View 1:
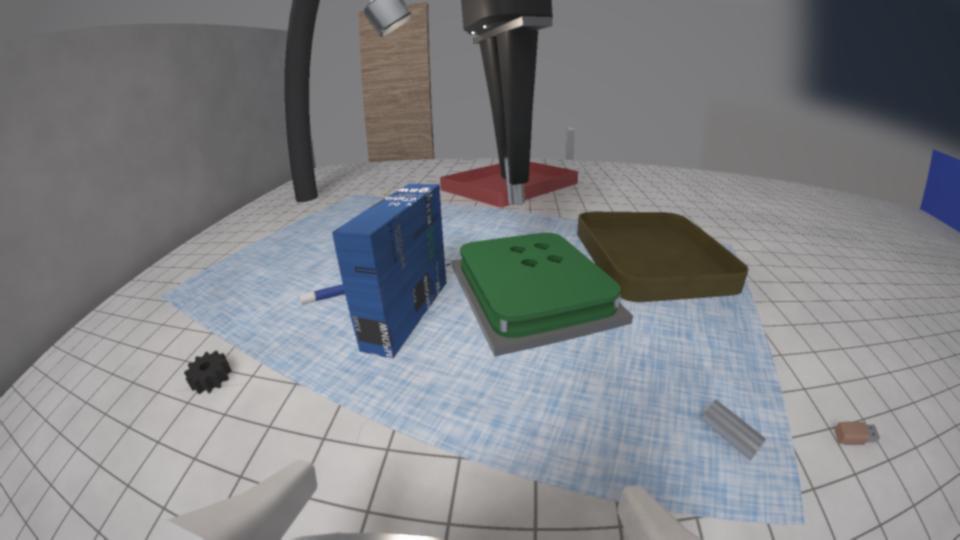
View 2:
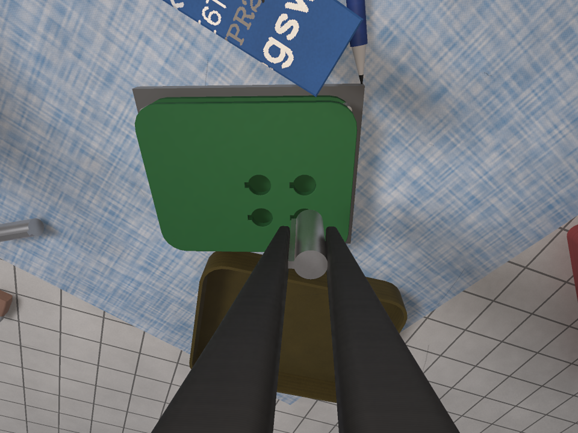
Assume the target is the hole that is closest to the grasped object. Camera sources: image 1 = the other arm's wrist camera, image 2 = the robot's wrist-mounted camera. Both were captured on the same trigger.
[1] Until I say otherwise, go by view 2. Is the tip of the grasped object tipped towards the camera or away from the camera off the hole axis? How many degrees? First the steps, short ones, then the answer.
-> If it were straight, the grasped object would be seen about 32° from end-on
It's seen about 26° from end-on
Its tail end leans 32 - 26 = 6° towards the camera, so its tip points away from the camera
Answer: away, 6°

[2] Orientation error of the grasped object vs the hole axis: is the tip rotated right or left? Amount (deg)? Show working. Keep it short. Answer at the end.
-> Tip at [309, 221]
30 mm back along its center line: [310, 254]
If it were straight, that would be at [309, 260]
The difference has a component of 0.6 px right
At about 2.44 px/mm, that's 0.6 / 2.44 = 0.2 mm
Its tail end leans asin(0.2 / 30) = 0° that way
Answer: 0°
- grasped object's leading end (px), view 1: [517, 202]
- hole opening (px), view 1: [517, 248]
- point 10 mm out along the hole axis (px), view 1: [517, 238]
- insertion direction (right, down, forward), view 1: [0.02, 0.88, 0.47]
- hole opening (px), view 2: [304, 185]
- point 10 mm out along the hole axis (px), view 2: [304, 193]
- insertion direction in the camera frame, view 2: [0.05, -0.51, 0.86]
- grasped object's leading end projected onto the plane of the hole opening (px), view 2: [309, 185]
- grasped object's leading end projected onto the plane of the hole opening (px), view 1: [516, 247]

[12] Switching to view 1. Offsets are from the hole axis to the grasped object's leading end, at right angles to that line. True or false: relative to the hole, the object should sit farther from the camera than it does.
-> False

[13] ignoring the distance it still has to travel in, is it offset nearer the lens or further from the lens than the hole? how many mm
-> further from the lens, 2.4 mm

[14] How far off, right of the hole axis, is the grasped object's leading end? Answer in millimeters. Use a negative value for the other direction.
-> -1.1

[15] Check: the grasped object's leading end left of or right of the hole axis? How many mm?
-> left, 1.1 mm
